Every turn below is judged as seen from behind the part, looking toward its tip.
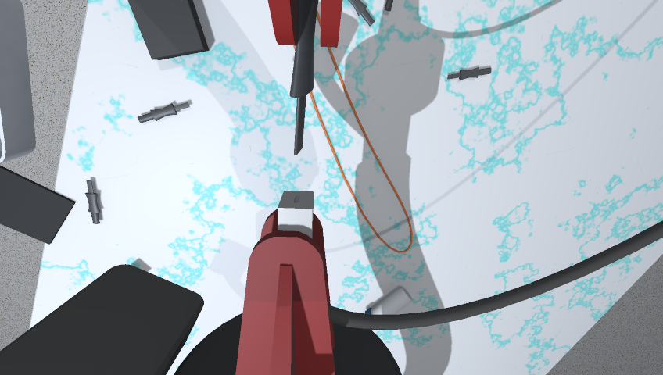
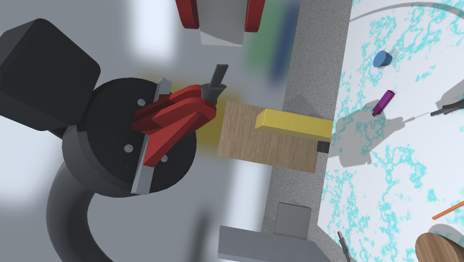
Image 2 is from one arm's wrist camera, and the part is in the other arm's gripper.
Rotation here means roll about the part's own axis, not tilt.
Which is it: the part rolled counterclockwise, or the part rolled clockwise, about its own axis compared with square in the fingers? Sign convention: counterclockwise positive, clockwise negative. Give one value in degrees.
-15
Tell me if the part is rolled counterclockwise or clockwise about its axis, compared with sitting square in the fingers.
Clockwise
